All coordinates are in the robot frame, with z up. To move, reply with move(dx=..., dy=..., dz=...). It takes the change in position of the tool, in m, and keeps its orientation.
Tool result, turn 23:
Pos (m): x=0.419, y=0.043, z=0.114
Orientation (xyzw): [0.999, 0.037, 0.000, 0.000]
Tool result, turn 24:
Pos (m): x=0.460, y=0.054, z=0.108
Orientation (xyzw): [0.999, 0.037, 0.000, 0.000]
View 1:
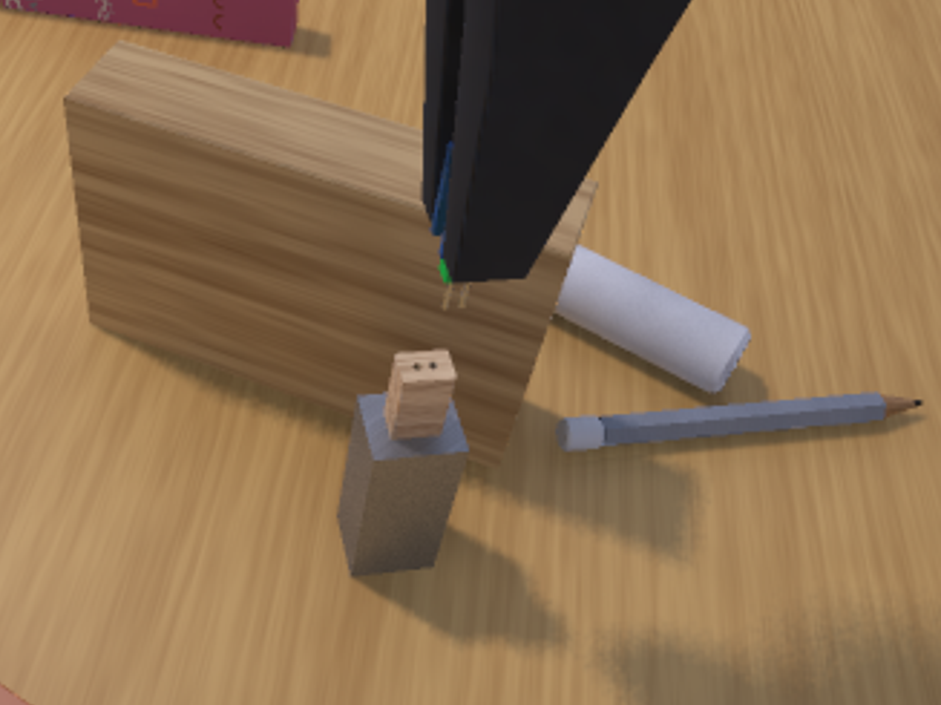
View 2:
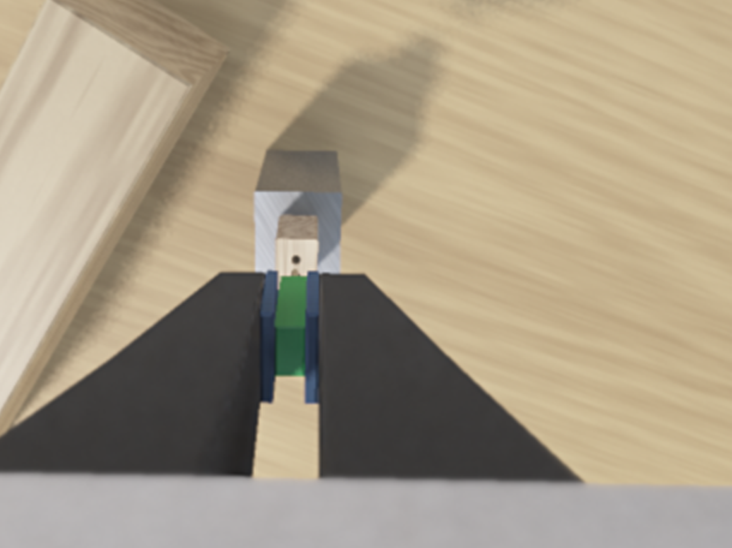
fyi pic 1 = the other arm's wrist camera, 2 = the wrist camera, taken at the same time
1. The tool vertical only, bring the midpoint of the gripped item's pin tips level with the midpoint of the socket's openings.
move(dx=0.000, dy=0.000, dz=-0.018)
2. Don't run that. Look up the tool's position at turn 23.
x=0.419, y=0.043, z=0.114
